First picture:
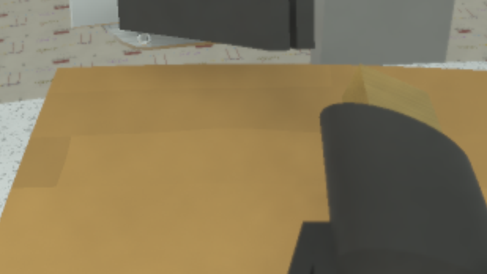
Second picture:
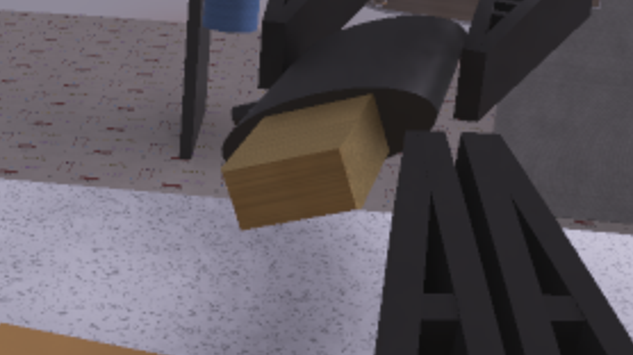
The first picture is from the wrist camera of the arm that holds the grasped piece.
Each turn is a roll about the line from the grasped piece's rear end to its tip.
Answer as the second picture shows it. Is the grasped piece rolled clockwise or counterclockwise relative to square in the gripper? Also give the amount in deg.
counterclockwise, 21 deg

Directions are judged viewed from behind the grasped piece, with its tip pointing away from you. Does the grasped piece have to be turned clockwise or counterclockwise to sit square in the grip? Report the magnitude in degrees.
counterclockwise, 21 deg

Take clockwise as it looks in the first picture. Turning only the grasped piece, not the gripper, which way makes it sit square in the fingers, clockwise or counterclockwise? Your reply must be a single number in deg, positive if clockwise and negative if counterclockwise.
-21

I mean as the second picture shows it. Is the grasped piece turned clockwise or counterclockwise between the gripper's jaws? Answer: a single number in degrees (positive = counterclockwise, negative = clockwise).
+21
